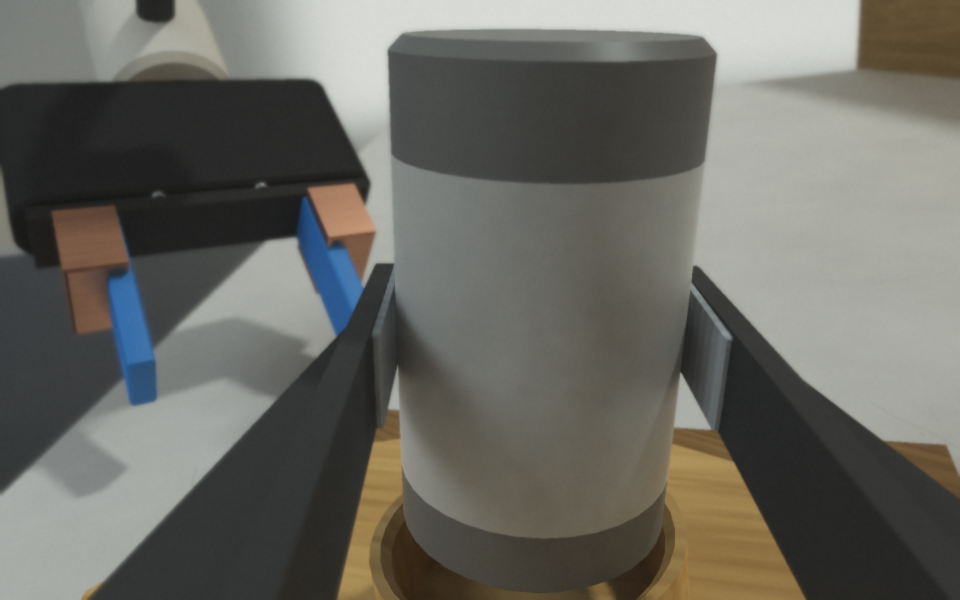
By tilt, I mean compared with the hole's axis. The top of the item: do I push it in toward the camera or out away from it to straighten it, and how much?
Out away from the camera, 2 degrees
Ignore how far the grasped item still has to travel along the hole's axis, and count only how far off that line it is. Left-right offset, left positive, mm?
-1.5 mm
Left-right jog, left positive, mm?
1.5 mm
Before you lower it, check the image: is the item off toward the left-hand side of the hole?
No
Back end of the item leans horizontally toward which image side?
Right
